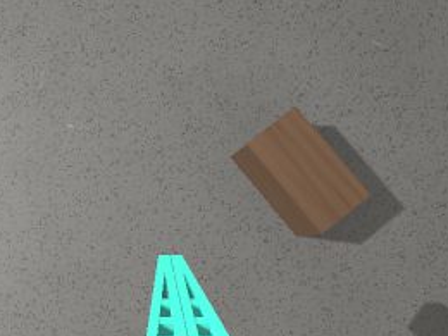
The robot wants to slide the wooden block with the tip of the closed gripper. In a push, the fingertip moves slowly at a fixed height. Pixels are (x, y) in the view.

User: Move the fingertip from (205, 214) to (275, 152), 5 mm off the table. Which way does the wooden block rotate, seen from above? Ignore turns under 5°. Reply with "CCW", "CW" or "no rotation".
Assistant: CW
